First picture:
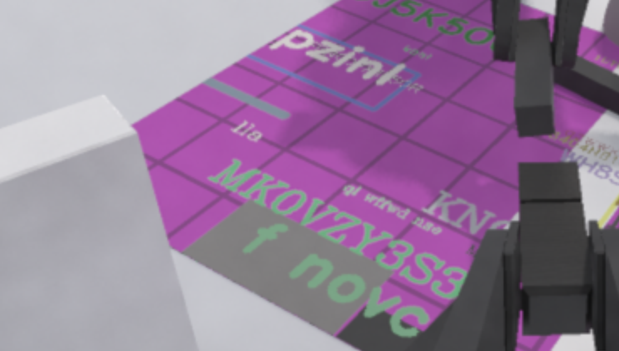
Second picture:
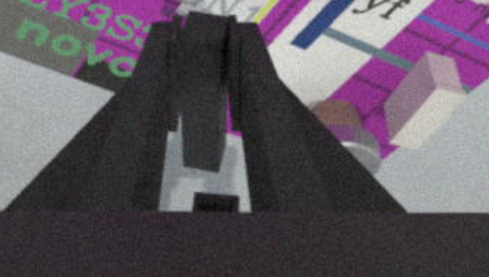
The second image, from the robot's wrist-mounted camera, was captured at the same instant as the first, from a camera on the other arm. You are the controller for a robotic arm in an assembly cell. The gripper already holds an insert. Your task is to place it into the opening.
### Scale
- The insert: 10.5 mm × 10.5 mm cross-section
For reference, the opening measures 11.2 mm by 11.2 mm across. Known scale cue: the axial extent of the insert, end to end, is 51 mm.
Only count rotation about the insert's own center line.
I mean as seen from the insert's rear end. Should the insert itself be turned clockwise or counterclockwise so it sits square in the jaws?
Counterclockwise
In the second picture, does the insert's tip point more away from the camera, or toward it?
Away
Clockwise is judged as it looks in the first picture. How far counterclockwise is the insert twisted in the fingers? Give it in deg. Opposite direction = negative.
13
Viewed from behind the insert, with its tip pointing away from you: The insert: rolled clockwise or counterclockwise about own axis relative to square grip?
Clockwise
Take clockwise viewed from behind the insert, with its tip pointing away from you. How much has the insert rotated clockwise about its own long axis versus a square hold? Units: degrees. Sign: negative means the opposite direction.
13
